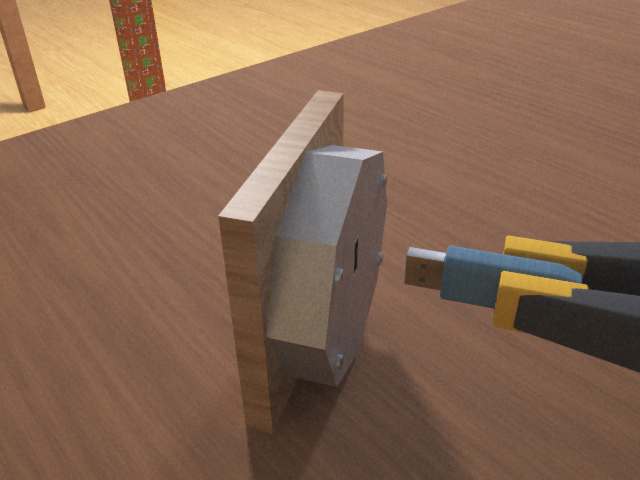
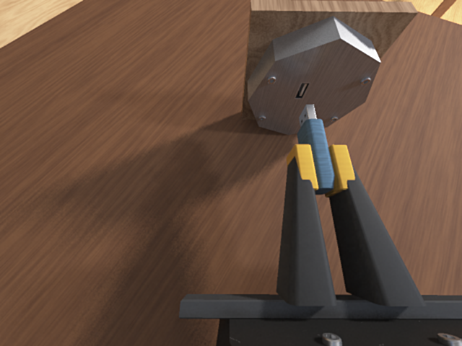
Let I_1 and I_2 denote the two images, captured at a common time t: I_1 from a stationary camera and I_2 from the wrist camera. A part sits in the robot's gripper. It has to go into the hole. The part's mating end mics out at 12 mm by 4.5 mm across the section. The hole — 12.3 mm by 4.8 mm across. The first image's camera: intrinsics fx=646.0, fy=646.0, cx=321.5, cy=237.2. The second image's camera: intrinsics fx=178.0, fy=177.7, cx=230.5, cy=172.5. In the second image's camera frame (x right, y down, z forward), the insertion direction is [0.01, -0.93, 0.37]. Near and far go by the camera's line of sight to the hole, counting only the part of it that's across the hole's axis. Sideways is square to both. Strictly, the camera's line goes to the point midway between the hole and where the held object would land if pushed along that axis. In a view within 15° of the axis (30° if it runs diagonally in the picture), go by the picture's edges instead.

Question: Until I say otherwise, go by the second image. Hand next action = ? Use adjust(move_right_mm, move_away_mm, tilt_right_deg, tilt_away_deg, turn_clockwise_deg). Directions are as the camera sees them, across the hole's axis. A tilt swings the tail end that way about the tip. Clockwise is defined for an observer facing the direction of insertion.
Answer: adjust(-0.1, 0.0, 0, 0, 0)
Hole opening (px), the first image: x=355, y=256
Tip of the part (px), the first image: x=406, y=265
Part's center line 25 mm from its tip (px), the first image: x=486, y=279
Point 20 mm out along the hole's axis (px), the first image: x=416, y=267
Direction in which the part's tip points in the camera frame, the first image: [-0.95, -0.16, 0.25]
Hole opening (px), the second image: x=301, y=90
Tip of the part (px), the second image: x=305, y=111
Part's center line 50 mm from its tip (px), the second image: x=320, y=188
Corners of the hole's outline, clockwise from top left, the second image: x=301, y=82, x=309, y=83, x=302, y=98, x=295, y=98
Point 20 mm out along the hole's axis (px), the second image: x=306, y=115
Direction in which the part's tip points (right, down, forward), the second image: [0.01, -0.93, 0.37]
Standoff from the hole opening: 16.6 mm
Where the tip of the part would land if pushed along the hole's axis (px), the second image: x=302, y=90
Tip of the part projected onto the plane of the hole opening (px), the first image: x=355, y=256
